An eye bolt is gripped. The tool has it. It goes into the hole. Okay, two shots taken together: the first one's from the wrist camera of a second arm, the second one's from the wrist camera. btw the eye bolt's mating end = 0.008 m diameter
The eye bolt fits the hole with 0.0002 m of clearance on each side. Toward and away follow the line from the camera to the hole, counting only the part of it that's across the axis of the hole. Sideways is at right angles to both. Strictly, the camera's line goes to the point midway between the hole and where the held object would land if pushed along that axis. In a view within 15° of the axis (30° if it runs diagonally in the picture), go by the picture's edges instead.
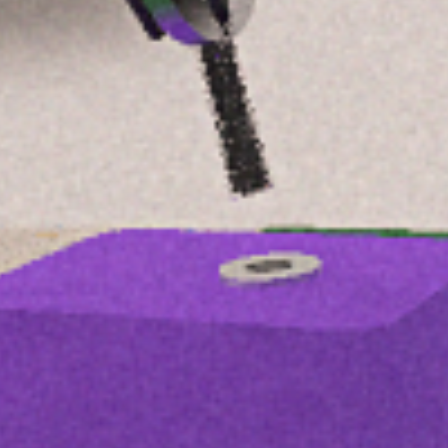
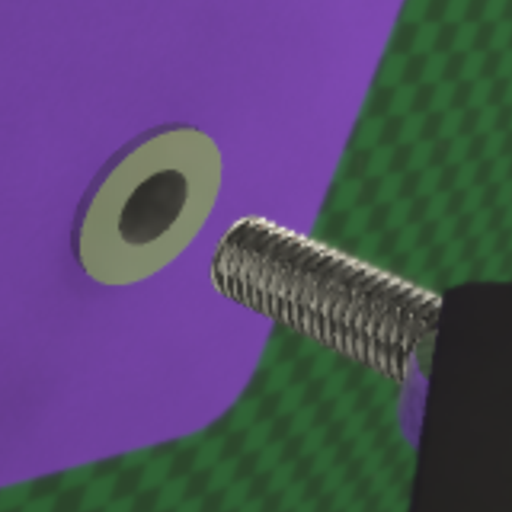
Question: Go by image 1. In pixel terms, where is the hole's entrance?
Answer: [269, 266]
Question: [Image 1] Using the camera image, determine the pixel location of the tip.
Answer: [252, 192]
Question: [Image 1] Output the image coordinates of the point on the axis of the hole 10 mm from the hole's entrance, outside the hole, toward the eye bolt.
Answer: [265, 206]
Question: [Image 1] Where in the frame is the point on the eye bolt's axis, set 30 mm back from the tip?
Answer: [207, 13]
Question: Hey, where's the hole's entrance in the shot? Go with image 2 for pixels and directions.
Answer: [153, 207]
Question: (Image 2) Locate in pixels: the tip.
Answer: [239, 254]
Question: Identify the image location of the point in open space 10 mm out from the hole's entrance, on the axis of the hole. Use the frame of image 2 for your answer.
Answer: [219, 258]
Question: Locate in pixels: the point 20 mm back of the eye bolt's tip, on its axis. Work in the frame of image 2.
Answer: [400, 330]
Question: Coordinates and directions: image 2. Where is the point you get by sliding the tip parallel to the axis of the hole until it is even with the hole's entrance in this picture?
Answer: [156, 190]
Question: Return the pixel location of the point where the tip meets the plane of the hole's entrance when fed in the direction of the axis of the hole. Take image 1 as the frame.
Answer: [257, 266]
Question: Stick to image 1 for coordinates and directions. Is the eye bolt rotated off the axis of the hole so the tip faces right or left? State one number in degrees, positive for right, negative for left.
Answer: +10
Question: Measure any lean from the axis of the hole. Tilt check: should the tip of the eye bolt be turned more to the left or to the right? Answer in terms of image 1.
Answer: left
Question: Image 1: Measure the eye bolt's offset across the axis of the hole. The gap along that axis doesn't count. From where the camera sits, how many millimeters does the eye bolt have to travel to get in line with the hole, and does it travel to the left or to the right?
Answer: 2.0 mm, to the right
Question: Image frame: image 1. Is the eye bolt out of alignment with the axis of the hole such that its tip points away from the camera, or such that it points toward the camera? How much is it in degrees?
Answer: Toward, 4°
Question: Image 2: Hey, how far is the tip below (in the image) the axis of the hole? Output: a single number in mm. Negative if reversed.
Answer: -1.4
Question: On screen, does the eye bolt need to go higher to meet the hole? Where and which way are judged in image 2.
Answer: No
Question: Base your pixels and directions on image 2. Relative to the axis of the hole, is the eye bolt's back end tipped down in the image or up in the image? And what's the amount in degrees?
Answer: Up, 9°
